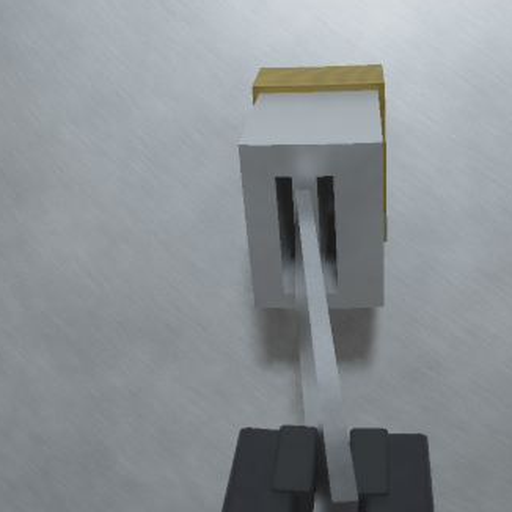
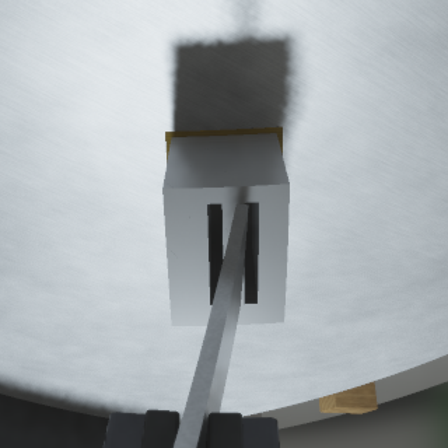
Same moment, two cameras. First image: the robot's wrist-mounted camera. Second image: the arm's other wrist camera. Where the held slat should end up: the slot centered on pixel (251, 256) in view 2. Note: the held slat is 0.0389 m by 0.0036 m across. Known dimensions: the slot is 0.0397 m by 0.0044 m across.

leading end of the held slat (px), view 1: (301,250)
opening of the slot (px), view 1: (287,238)
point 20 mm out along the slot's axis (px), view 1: (279,281)
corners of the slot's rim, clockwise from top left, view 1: (274,176), (291,176), (299,294), (284,293)
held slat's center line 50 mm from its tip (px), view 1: (316,378)
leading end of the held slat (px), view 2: (238,257)
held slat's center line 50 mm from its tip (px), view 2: (214,372)
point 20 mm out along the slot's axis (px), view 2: (255,295)
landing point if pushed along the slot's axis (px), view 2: (238,252)
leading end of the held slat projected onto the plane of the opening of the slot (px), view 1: (302,243)
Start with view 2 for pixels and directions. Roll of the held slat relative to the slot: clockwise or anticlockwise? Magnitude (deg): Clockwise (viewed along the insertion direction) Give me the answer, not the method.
clockwise, 3.5 degrees
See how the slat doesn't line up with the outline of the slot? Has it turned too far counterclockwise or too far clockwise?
clockwise
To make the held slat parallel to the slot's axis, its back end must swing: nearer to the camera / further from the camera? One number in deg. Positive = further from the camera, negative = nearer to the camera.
1.1
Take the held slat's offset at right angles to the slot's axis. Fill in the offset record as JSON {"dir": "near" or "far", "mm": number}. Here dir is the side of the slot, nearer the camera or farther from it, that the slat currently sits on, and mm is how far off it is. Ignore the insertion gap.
{"dir": "near", "mm": 2.0}
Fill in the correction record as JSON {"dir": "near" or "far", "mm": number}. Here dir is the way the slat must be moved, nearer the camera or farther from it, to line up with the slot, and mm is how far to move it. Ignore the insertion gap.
{"dir": "far", "mm": 2.0}
